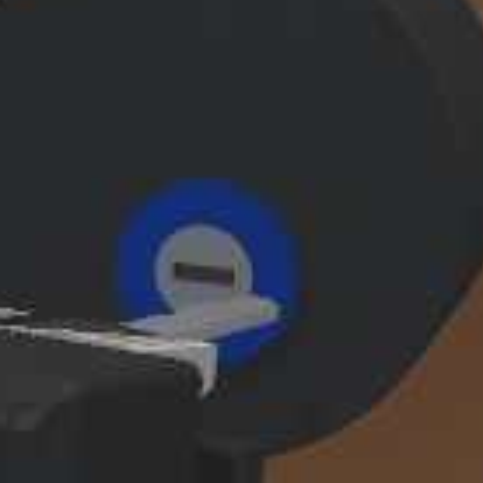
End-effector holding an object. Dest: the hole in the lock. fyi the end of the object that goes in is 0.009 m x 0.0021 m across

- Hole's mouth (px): (203, 274)
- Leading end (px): (261, 304)
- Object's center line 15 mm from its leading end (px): (205, 319)
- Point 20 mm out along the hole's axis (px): (163, 311)
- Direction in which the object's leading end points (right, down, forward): [0.57, -0.19, 0.80]
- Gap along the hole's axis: 9.3 mm
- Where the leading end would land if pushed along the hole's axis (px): (278, 287)
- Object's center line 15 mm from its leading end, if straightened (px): (233, 333)
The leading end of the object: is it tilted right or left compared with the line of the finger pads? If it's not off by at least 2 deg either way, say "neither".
Right
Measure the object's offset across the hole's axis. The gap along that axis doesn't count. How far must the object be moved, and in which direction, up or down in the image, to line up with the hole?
1.0 mm up
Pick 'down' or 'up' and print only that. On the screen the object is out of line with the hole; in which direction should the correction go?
up
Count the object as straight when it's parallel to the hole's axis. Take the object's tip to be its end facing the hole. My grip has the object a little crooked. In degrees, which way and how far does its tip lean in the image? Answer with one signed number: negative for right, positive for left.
-16.2°
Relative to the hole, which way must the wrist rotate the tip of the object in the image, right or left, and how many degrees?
Left, 16.2 degrees
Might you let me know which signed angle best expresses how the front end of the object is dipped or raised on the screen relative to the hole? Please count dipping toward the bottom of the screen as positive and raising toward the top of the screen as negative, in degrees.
+5.6°
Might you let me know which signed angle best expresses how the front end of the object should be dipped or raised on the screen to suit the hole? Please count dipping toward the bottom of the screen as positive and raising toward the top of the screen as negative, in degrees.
-5.6°
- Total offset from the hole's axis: 11.6 mm
